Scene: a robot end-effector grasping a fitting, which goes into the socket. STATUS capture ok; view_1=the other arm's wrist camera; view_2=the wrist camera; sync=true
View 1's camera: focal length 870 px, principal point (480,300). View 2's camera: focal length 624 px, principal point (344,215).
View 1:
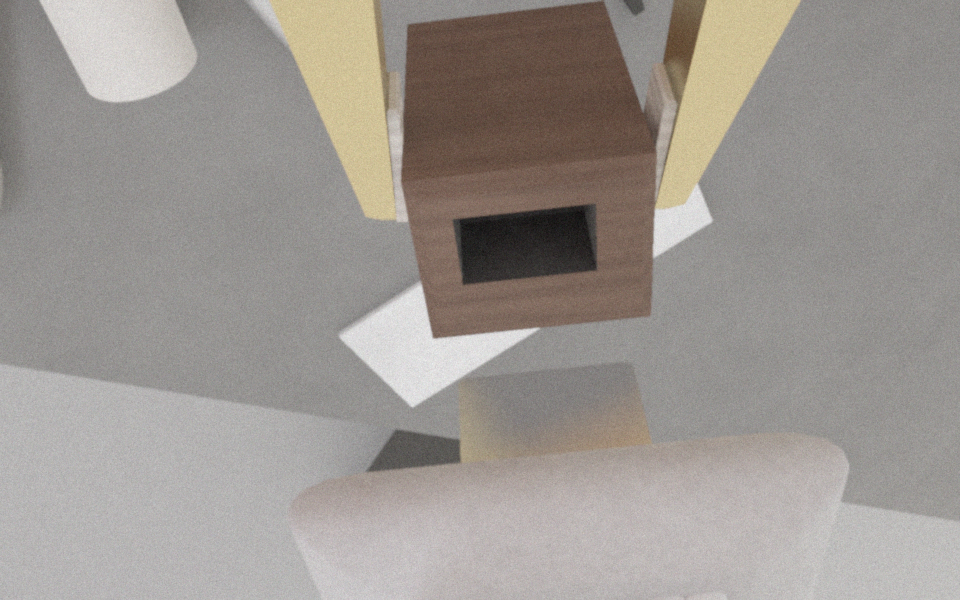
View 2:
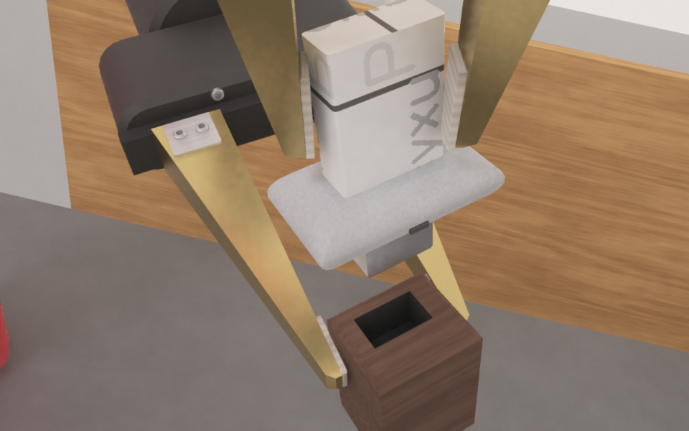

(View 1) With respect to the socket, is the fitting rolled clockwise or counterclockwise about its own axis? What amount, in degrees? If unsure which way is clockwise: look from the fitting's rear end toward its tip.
0°
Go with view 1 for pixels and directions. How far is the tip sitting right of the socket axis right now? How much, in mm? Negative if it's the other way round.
0.0
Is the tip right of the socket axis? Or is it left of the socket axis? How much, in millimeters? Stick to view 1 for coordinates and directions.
0.0 mm
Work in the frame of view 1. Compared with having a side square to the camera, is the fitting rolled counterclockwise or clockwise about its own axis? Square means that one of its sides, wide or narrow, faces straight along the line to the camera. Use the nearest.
Clockwise
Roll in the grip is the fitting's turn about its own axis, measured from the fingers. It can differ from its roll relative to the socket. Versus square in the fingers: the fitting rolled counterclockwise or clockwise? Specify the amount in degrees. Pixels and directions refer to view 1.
Counterclockwise, 25°
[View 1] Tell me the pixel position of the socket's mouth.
(526,245)
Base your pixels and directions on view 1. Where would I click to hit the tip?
(547,403)
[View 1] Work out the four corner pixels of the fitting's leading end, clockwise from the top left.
(462,378), (627,361), (626,426), (474,441)
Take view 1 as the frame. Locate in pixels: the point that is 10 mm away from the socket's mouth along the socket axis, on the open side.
(533,297)
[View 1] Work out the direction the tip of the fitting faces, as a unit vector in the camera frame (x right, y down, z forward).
[-0.04, -0.67, 0.74]
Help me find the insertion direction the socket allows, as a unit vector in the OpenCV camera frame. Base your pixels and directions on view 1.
[-0.04, -0.68, 0.74]
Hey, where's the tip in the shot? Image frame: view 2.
(388,249)
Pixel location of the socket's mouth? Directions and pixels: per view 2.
(392,318)
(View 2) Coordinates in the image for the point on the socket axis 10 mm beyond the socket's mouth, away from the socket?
(391,294)
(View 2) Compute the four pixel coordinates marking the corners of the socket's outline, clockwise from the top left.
(353,319), (409,290), (432,317), (374,348)
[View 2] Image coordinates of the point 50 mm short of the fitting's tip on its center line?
(376,62)
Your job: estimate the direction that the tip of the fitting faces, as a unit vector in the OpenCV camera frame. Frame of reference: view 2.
[0.09, 0.73, 0.68]
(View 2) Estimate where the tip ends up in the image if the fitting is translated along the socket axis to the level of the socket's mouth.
(392,318)
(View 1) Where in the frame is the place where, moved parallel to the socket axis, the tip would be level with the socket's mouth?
(526,245)
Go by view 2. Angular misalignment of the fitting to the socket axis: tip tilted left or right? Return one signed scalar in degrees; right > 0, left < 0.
0
